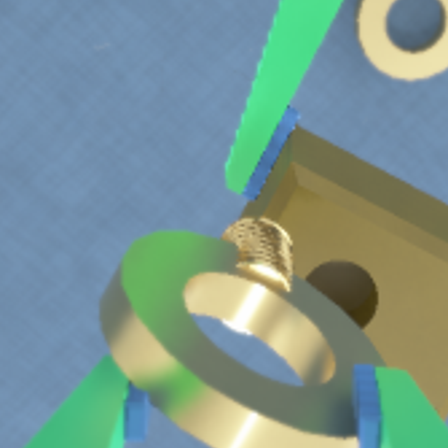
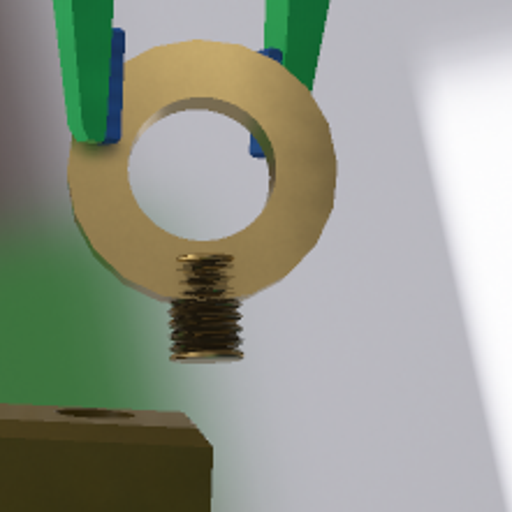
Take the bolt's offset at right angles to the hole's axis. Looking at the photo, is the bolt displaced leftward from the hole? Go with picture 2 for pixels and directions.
No
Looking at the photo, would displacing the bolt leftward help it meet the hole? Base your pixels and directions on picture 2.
Yes
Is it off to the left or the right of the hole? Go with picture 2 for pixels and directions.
right
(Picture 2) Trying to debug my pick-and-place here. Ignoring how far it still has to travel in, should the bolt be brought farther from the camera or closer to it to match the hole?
Farther
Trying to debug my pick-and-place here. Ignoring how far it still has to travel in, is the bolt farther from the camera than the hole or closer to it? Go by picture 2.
Closer
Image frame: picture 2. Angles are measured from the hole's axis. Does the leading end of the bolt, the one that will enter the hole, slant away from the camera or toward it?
toward
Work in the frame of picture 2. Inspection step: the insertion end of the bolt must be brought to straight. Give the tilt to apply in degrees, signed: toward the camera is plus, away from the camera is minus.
-9°
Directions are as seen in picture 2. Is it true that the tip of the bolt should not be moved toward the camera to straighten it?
Yes
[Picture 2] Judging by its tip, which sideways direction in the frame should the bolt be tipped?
Left
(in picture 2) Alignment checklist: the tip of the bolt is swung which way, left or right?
right
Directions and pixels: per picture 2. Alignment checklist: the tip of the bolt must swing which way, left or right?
left
